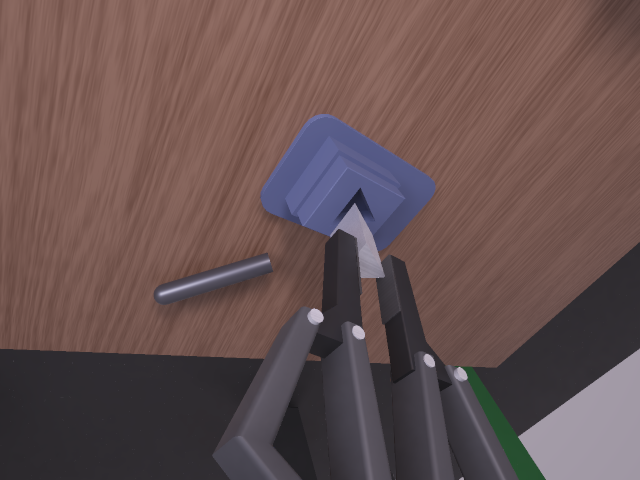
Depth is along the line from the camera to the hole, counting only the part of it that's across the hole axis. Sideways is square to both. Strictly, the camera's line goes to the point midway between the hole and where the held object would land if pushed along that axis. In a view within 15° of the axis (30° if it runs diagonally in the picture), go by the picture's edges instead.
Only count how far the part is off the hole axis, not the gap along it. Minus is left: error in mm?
-4.2 mm
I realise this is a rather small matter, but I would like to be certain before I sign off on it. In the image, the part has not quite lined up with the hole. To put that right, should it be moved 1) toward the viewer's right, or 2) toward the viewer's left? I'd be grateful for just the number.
1
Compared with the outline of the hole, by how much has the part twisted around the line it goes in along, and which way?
Anticlockwise, 3.0°.
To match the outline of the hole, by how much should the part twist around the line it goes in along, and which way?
Clockwise, 3.0°.
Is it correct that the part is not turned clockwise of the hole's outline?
Yes
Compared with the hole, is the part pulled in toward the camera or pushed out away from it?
Pulled in
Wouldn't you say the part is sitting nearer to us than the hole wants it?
Yes
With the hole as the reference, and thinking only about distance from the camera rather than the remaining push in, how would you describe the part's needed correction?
Further from the camera
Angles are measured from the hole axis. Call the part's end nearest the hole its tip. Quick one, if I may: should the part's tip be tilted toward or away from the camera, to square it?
Toward
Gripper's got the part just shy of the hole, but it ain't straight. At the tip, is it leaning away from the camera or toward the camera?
Away
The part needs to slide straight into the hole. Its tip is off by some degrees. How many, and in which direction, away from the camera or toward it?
11.7 degrees, away from the camera.
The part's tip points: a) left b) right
b
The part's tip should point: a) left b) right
a
